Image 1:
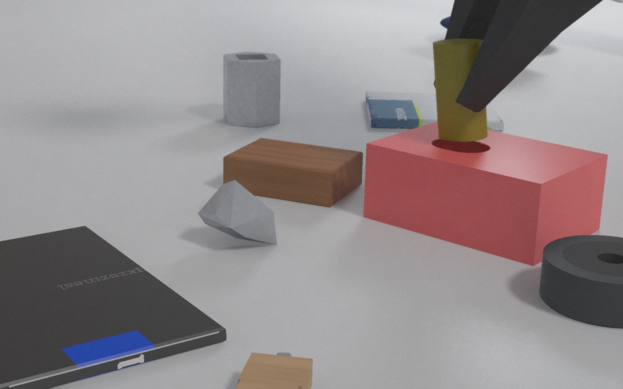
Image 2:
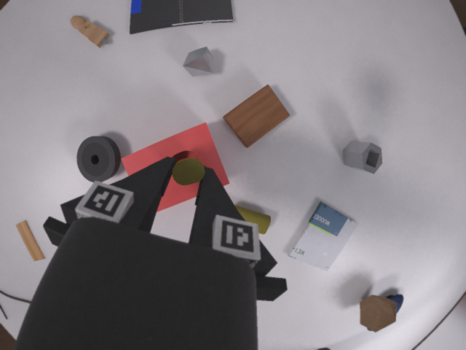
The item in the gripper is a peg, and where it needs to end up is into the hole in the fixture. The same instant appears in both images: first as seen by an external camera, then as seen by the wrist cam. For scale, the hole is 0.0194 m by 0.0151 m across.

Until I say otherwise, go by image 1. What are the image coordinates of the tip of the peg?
[462, 136]
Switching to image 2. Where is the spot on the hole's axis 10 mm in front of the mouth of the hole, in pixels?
[182, 165]
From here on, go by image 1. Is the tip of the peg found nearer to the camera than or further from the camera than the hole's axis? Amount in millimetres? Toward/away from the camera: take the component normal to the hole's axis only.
further, 3.9 mm
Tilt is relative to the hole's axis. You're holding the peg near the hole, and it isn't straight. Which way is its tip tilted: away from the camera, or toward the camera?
toward
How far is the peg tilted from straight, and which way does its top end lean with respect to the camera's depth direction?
2 degrees, top end away from the camera
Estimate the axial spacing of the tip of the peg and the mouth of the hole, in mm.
1.9 mm
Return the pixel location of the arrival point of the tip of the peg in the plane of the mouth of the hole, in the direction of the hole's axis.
[462, 142]
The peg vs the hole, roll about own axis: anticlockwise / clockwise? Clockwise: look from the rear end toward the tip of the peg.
clockwise
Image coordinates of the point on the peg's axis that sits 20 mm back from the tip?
[459, 76]
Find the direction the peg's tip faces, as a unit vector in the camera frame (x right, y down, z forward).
[0.09, 0.96, 0.26]
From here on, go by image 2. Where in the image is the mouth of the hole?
[183, 163]
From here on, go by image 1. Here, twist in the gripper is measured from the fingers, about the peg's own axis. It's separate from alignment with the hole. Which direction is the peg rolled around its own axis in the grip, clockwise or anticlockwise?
anticlockwise
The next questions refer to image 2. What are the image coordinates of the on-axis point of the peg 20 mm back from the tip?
[188, 170]
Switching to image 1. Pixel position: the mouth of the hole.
[460, 145]
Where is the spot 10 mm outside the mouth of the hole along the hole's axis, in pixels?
[462, 115]
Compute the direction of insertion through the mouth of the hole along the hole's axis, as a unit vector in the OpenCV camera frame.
[-0.02, 0.95, 0.31]
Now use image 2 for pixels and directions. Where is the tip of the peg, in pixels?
[187, 167]
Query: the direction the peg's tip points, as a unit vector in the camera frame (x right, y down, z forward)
[-0.22, -0.08, 0.97]
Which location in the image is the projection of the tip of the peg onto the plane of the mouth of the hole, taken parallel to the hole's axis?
[188, 167]
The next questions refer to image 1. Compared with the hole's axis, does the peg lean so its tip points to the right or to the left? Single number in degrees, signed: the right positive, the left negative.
7
